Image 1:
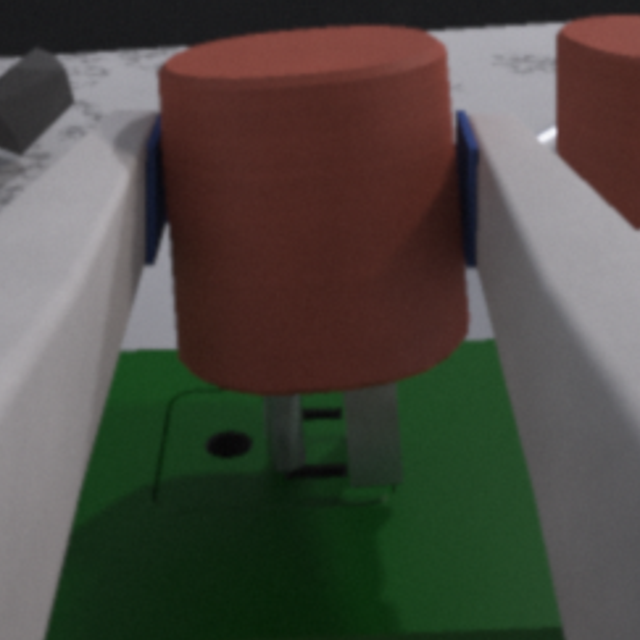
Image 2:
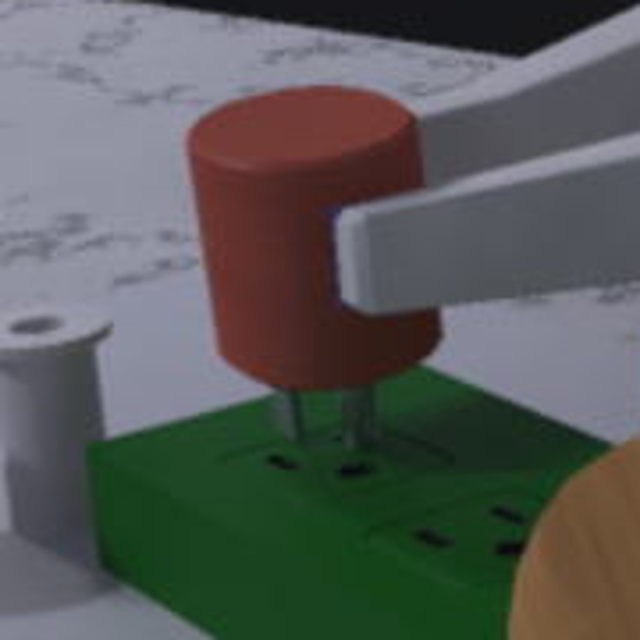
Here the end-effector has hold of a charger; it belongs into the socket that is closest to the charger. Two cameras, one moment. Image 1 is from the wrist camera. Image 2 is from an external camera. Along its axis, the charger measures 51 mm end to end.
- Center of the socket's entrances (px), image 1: (274, 442)
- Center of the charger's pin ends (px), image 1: (334, 461)
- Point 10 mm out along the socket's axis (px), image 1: (274, 366)
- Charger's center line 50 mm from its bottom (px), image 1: (302, 56)
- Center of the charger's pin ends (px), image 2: (343, 434)
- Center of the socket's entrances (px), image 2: (336, 460)
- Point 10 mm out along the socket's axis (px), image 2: (330, 397)
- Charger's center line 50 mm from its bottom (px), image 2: (301, 128)
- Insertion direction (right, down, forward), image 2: [0.07, 0.95, 0.31]
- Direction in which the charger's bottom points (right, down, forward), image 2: [0.09, 0.91, 0.40]
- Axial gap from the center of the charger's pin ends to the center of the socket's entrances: 1 mm
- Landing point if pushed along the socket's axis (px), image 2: (344, 439)
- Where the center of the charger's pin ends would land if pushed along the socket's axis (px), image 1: (334, 467)

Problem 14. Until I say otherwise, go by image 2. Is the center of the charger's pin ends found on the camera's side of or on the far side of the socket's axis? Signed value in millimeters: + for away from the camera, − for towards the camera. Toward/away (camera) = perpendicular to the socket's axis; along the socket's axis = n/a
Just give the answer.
9

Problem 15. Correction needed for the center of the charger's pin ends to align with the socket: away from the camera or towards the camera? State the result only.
Towards

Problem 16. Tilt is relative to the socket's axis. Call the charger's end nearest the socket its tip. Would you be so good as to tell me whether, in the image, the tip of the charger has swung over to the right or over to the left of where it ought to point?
It has swung 1.9° over to the right.

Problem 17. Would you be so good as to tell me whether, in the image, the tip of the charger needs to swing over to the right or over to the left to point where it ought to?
It needs to swing 1.9° over to the left.

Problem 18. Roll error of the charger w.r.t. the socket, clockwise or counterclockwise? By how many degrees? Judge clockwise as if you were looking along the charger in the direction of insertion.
Clockwise, 1.7°

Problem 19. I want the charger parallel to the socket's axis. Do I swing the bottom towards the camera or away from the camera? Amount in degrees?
Towards, 5.5°

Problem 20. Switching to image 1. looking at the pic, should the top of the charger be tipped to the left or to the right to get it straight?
right

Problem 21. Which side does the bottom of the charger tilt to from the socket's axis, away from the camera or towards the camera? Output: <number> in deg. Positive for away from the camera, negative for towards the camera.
-4.2

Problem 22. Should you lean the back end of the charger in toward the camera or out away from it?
toward
